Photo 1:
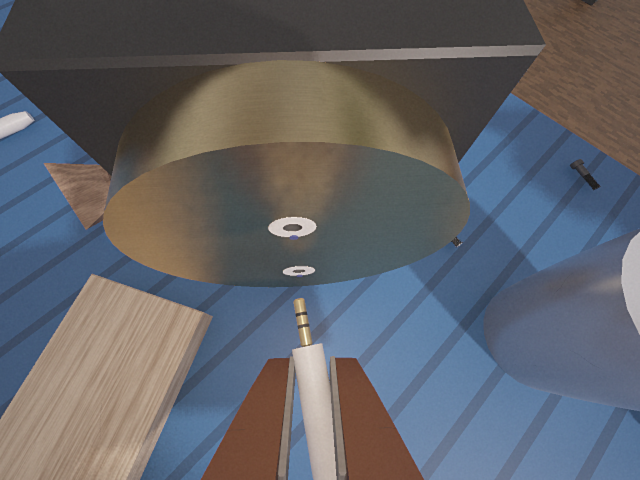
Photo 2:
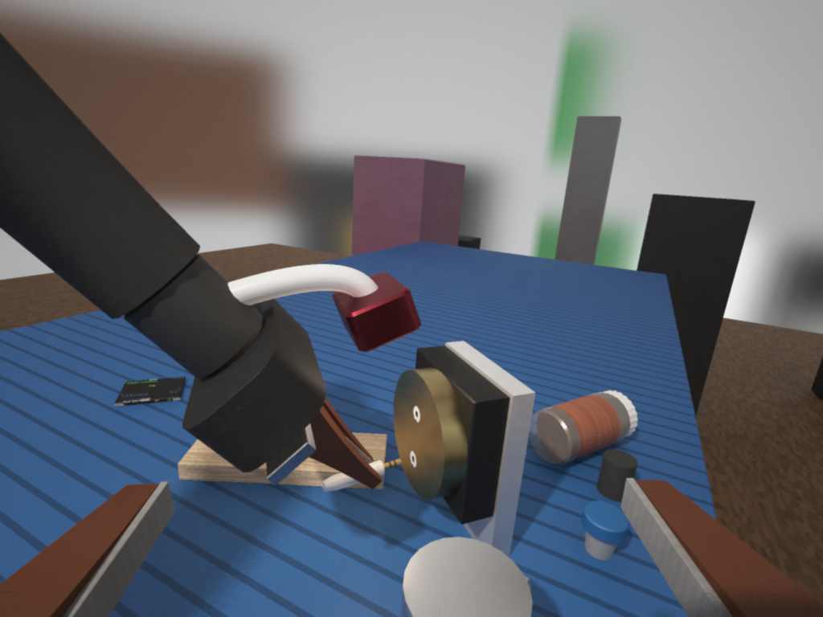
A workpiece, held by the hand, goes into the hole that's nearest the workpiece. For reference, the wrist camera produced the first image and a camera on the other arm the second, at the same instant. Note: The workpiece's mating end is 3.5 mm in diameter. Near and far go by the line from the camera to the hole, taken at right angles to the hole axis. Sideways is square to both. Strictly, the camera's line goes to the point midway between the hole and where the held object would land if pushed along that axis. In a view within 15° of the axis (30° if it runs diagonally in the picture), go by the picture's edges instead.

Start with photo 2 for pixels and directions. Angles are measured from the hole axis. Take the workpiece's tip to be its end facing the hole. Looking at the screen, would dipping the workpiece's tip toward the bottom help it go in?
Yes

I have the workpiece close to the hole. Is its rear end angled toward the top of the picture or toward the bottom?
Bottom

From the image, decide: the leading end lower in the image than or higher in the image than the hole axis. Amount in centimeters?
0.0 cm

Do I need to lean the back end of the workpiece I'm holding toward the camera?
No.
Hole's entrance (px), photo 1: (298, 271)
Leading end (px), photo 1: (298, 299)
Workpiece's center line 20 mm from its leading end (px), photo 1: (311, 368)
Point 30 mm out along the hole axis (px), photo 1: (304, 373)
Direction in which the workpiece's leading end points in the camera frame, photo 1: [-0.20, -0.92, 0.32]
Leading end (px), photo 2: (400, 461)
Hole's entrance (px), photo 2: (413, 459)
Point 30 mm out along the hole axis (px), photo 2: (370, 467)
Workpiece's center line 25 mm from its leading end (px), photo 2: (365, 472)
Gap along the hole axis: 0.9 cm
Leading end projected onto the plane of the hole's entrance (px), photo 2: (413, 458)
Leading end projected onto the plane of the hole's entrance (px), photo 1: (297, 271)

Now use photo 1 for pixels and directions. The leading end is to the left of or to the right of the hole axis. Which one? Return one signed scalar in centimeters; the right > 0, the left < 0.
0.0

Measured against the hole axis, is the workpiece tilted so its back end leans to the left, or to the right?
Right

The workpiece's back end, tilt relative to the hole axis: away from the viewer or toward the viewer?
Away

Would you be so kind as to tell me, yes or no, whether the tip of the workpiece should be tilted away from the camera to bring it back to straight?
Yes
